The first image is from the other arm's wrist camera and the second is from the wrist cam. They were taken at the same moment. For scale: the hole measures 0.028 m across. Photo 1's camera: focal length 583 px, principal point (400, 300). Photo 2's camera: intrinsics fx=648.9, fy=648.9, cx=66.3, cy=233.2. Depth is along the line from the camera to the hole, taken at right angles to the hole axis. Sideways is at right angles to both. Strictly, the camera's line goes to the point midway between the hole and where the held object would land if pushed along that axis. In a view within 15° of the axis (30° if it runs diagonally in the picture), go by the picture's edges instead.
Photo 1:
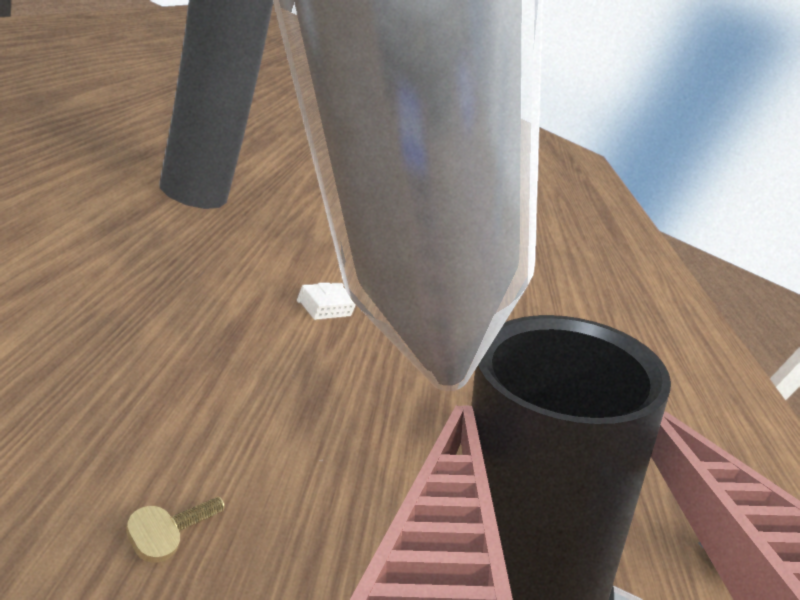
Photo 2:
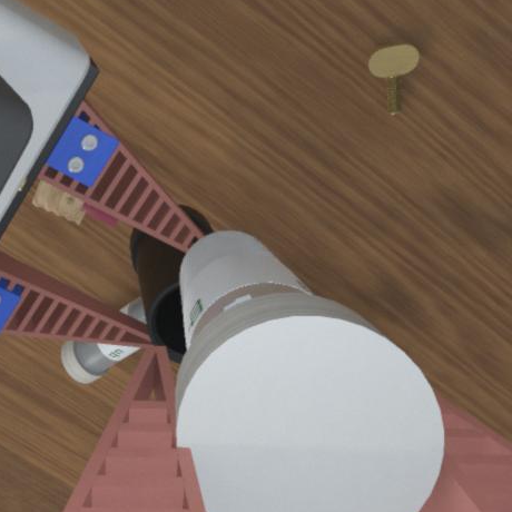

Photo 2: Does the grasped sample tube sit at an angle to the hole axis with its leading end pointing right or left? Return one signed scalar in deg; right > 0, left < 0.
1
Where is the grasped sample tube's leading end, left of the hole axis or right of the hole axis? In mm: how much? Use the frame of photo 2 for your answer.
14.2 mm right
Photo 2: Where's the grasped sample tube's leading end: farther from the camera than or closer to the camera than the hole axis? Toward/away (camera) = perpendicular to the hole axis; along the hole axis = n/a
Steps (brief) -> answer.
Photo 2: leading end at (220, 262), hole at (197, 322)
Photo 1: leading end at (449, 375), hole at (570, 361)
Let g be the gap along the axis, d the offset away from photo 2's camera, and s the offset to the right in photo 2
s ≈ 14.2 mm
In photo 2 it looks -16.2 mm out along the axis: 0.51 g + 0.86 d - 0.05 s = -16.2
In photo 1 it looks -6.5 mm out along the axis: 0.84 g + 0.52 d + 0.16 s = -6.5
Solving: g = 1.1 mm, d = -18.7 mm
So: closer
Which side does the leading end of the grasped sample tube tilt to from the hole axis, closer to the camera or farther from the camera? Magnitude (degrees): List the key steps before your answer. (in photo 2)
Leading end at (220, 262)
50 mm back along its center line: (237, 298)
If it were straight, that would be at (259, 343)
The difference has a component of 45.9 px closer to the camera
At about 3.49 px/mm, that's 45.9 / 3.49 = 13.2 mm
Its tail end leans asin(13.2 / 50) = 15° that way, so its leading end points farther from the camera
So: 15 degrees farther
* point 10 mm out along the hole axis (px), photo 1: (579, 314)
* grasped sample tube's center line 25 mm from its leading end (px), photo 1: (436, 260)
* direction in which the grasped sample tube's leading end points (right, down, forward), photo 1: [0.13, 0.74, 0.66]
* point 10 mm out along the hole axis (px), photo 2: (202, 338)
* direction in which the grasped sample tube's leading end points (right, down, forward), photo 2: [0.15, -0.13, 0.98]
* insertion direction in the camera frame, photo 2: [0.03, -0.36, 0.93]
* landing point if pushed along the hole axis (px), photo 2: (220, 261)
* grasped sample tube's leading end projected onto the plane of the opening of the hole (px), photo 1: (448, 380)
